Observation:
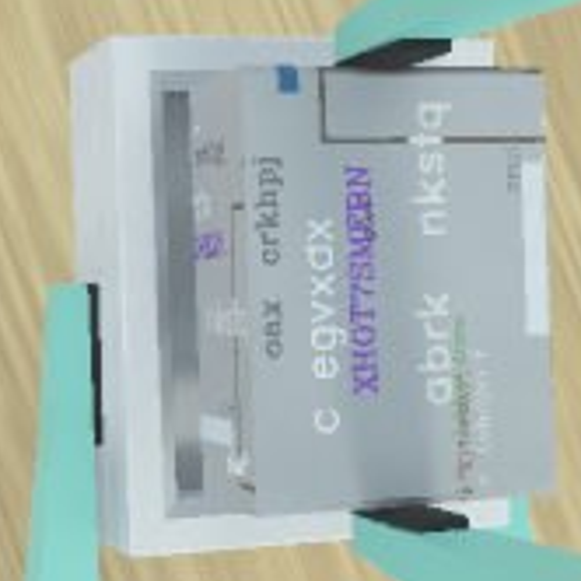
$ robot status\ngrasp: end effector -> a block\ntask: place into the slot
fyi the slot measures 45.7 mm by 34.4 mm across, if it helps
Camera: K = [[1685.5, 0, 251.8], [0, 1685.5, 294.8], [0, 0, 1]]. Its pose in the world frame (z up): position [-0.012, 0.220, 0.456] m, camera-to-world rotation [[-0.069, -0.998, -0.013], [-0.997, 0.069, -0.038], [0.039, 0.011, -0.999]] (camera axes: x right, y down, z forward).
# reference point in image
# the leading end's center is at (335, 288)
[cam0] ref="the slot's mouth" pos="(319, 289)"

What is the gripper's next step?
It's lined up and straight, so slide it straight in.

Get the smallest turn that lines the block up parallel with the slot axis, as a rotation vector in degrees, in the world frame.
[0, 0, 0]

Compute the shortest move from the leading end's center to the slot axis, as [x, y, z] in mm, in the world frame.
[0.0, 0.0, 0.0]
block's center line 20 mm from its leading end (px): (406, 286)
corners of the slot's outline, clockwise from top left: (166, 87), (450, 89), (464, 479), (181, 500)
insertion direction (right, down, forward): [-0.31, 0.01, 0.95]
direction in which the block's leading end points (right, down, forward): [-0.31, 0.01, 0.95]
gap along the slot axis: 5.1 mm
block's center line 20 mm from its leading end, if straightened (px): (406, 286)
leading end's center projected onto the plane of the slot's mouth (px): (319, 289)
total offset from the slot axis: 0.0 mm
